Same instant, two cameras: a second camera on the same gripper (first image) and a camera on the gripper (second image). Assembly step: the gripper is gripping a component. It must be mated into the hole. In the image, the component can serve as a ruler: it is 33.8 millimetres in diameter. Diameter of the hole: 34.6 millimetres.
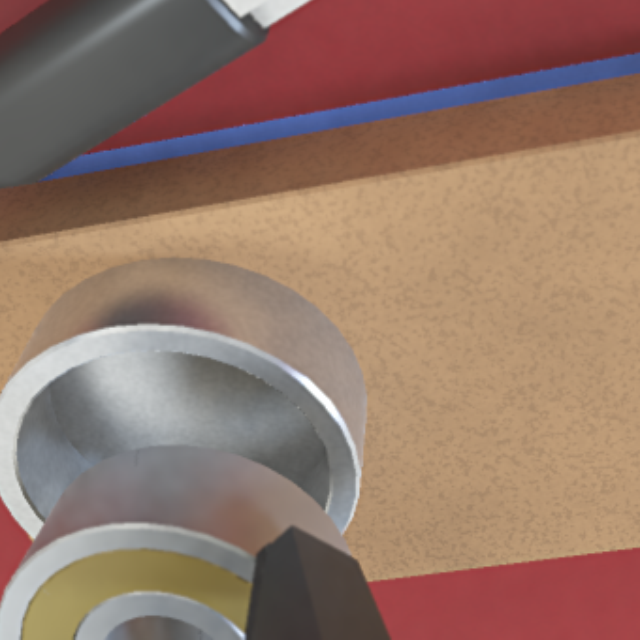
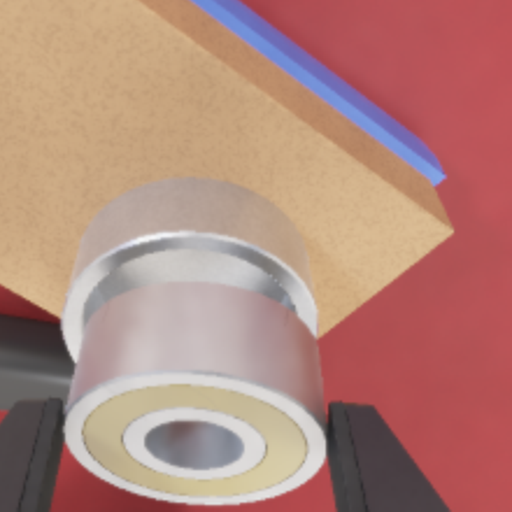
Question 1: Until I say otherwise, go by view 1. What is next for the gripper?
Tilt the component's back end 6° to the right and 5° further from the camera, pivoting on its leading end. Move the component 5.5 mm to the left and 4.2 mm nearer to the camera. Then slide it straight in.

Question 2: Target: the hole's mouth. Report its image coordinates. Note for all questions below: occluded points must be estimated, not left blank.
(173, 475)

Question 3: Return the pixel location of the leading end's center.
(199, 577)

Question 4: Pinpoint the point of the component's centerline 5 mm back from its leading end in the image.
(185, 616)

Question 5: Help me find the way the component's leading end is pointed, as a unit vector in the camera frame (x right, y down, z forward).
[0.10, -0.34, 0.94]

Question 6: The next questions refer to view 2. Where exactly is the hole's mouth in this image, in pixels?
(189, 332)

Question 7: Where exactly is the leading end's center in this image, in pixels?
(199, 354)

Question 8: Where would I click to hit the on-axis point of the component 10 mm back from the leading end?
(194, 437)

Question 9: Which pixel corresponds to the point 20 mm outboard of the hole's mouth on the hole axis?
(183, 479)

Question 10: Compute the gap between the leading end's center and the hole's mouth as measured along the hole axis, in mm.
8.3 mm

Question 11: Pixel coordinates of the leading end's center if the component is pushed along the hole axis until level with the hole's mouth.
(201, 302)

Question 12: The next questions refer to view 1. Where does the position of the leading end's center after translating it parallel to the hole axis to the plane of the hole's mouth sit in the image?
(215, 512)
